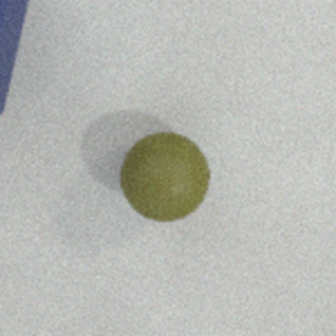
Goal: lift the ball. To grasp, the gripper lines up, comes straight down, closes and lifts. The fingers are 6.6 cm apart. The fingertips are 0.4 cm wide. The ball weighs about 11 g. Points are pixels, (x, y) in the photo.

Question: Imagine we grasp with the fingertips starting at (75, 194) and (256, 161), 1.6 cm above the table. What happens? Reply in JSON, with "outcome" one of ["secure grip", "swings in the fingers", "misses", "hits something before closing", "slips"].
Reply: {"outcome": "secure grip"}
